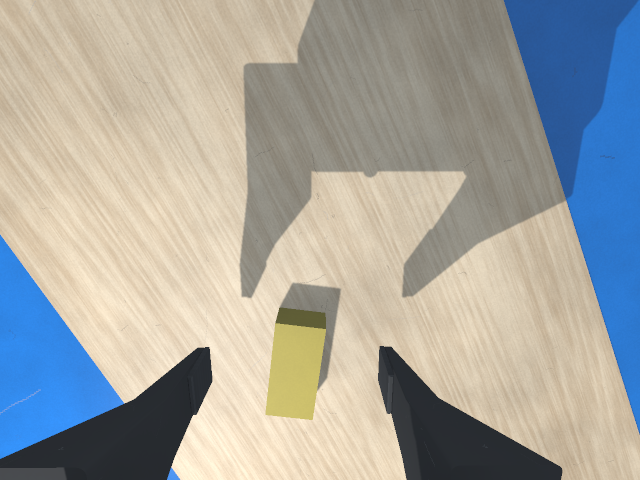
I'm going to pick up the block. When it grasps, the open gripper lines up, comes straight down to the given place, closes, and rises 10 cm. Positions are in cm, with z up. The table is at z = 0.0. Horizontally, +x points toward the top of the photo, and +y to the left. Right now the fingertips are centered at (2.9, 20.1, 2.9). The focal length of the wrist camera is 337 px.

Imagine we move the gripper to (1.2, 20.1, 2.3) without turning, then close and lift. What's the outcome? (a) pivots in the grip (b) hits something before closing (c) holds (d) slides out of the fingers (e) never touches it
e
